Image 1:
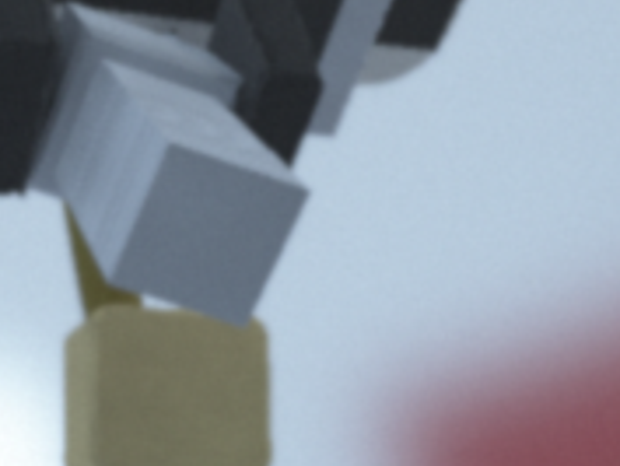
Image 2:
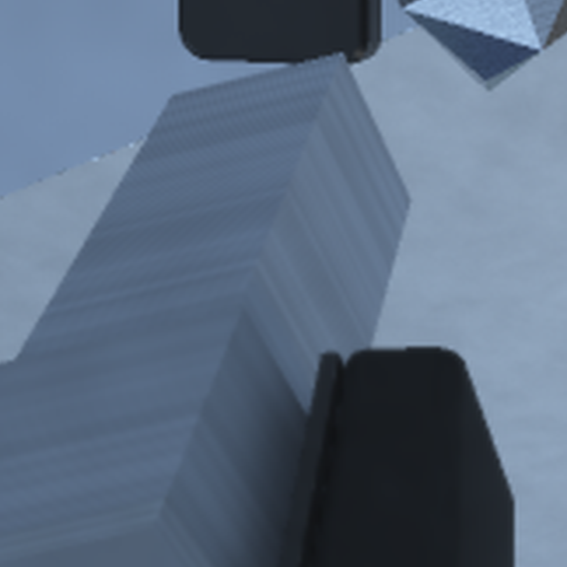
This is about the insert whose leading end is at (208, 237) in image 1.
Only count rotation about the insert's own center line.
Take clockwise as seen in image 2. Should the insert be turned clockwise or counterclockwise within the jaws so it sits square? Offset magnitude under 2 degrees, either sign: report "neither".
clockwise
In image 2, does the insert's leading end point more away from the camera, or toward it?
away
